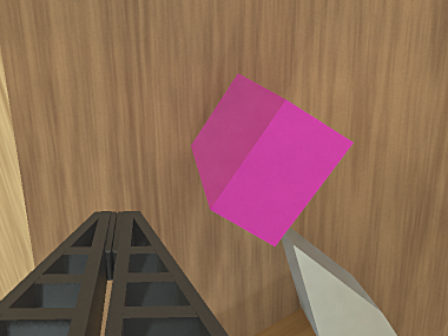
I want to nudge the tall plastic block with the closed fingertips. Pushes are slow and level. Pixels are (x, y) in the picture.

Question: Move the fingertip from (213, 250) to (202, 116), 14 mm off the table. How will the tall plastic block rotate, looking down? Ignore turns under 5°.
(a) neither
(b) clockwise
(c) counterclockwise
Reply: b
